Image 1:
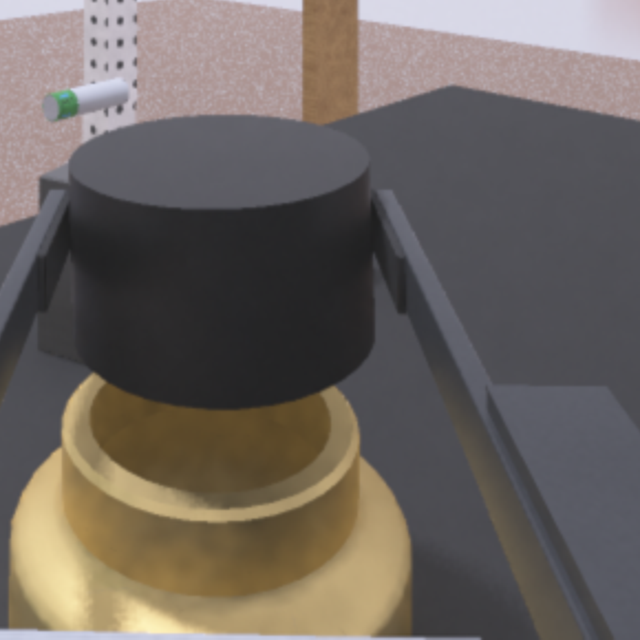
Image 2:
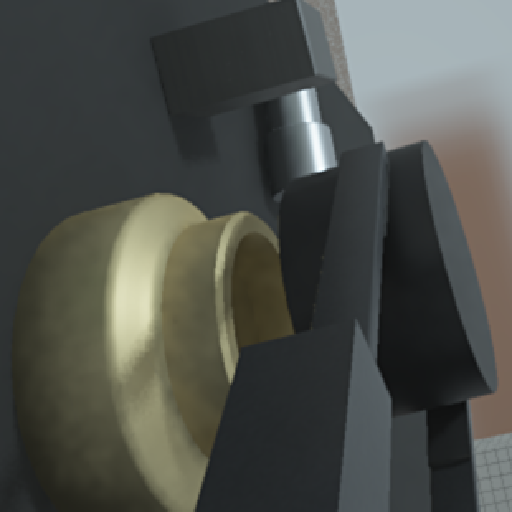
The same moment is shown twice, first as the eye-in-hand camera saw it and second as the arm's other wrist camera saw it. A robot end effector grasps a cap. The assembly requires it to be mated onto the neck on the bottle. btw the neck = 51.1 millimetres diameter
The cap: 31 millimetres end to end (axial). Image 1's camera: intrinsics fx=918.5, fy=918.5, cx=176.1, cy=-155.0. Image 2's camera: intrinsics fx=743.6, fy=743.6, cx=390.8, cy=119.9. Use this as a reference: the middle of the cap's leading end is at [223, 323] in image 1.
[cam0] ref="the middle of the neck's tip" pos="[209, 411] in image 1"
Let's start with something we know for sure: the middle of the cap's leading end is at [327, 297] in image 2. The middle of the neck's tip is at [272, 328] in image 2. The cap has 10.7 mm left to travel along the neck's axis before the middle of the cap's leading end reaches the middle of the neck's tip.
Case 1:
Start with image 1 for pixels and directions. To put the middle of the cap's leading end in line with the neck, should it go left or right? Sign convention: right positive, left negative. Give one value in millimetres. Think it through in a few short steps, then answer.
Leading end at [223, 323], neck at [209, 411]
Gap along the axis ≈ 10.7 mm
Pushed straight on, it lands at [222, 382]
Its miss has a component of 13.1 px right
Scale that way ≈ 5.59 px/mm
Offset = 13.1 / 5.59 = 2.3 mm
Final answer: -2.3

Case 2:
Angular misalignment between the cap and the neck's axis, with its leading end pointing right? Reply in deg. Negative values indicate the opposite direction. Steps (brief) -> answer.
Leading end at [223, 323]
30 mm back along its center line: [217, 159]
If it were straight, that would be at [223, 159]
The difference has a component of 5.8 px left
At about 5.41 px/mm, that's 5.8 / 5.41 = 1.1 mm
Its back end leans asin(1.1 / 30) = 2° that way, so its leading end points right
Final answer: 2

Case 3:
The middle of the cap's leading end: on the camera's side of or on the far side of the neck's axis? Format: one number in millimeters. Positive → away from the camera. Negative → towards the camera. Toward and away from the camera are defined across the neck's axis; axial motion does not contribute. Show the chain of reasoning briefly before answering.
Image 1: leading end at [223, 323], neck at [209, 411]
Image 2: leading end at [327, 297], neck at [272, 328]
Let g be the gap along the axis, d the offset away from image 1's camera, and s the offset to the right in image 1
s ≈ 2.3 mm
In image 1 it looks 13.9 mm out along the axis: 0.86 g + 0.5 d = 13.9
In image 2 it looks -3.7 mm across the axis (down is positive): -0.61 d + 0.8 s = -3.7
Solving: g = 10.9 mm, d = 9.1 mm
Final answer: 9.1
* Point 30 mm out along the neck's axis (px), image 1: [210, 237]
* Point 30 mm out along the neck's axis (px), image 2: [408, 296]
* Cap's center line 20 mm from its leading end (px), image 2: [413, 274]
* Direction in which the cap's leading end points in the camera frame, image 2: [-0.95, 0.29, 0.14]
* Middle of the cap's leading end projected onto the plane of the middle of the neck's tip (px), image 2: [282, 308]

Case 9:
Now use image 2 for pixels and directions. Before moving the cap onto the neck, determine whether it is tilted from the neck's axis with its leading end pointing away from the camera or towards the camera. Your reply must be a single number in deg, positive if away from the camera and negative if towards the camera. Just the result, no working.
1

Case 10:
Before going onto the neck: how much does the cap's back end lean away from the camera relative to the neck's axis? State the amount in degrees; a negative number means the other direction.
-1

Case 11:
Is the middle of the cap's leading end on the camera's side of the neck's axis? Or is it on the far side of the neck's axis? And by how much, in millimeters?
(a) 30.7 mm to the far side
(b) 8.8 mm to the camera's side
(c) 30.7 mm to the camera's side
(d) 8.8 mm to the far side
d

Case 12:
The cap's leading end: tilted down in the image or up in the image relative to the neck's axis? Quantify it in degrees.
2° down

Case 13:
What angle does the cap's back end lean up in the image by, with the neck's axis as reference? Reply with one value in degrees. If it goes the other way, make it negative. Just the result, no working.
2
